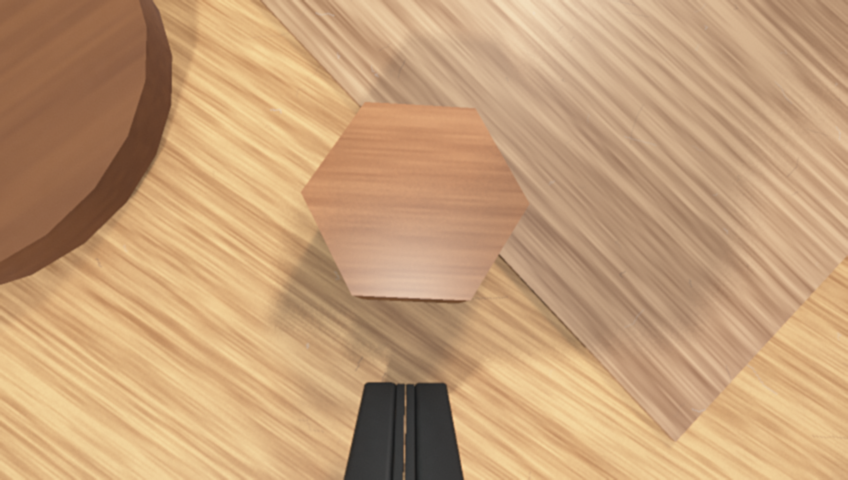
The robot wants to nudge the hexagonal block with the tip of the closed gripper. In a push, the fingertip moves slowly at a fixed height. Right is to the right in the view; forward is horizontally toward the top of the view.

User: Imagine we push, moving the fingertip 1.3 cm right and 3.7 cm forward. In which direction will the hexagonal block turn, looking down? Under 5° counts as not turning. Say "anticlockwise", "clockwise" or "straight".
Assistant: anticlockwise
